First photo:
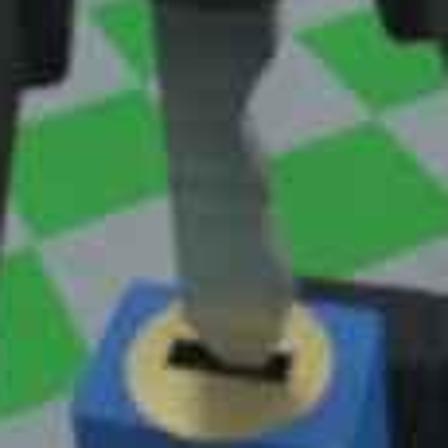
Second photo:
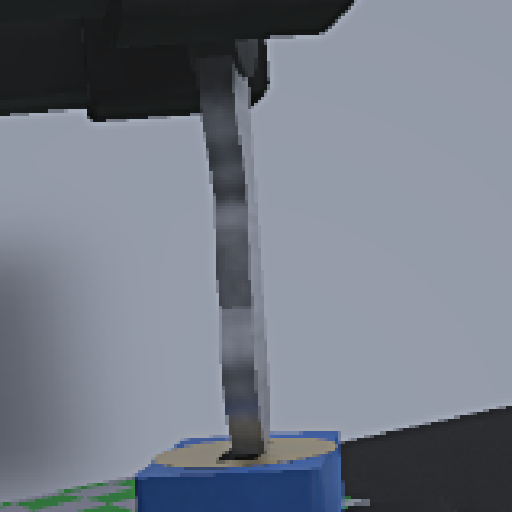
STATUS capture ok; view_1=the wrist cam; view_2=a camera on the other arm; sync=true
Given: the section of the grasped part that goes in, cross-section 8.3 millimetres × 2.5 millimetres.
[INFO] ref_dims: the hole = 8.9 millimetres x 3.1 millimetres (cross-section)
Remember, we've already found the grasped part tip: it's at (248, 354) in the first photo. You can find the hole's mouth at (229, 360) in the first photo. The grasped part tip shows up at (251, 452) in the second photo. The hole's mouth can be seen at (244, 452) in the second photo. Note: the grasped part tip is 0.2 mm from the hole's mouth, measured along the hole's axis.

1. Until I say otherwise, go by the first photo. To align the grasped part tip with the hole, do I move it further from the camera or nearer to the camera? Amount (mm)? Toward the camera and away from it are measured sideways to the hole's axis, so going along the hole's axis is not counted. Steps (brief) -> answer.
The first photo: tip at (248, 354), hole at (229, 360)
The second photo: tip at (251, 452), hole at (244, 452)
Let g be the gap along the axis, d the offset away from the first photo's camera, and s the offset to the right in the first photo
s ≈ 1.4 mm
In the first photo it looks 0.3 mm out along the axis: 0.75 g + 0.66 d - 0.01 s = 0.3
In the second photo it looks 0.5 mm across the axis (right is positive): 0.99 d + 0.16 s = 0.5
Solving: g = 0.2 mm, d = 0.3 mm
Answer: 0.3 mm nearer
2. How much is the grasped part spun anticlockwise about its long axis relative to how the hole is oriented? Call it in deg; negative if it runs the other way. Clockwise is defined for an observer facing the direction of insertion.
1
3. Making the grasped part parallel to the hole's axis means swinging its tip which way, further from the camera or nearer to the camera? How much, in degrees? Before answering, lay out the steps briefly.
If it were straight, the grasped part would be seen about 49° from end-on
It's seen about 49° from end-on
Its tail end leans 49 - 49 = 0°
Answer: 0°
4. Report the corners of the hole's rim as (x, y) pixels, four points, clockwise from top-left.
(174, 336), (296, 353), (286, 386), (161, 367)
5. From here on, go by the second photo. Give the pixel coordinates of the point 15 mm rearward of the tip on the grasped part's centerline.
(236, 253)
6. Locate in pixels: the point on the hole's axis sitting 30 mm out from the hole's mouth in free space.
(214, 48)
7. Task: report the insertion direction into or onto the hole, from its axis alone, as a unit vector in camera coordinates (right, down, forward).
[0.07, 0.98, 0.17]
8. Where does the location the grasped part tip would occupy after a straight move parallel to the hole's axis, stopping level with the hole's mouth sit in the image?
(251, 454)
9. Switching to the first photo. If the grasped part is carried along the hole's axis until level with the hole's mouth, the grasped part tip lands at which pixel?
(248, 355)
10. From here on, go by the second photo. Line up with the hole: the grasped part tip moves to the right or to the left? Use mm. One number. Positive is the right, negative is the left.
-0.5
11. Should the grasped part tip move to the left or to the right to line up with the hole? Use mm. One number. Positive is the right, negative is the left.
-0.5
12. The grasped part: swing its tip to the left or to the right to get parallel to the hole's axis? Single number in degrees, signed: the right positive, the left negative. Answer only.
0
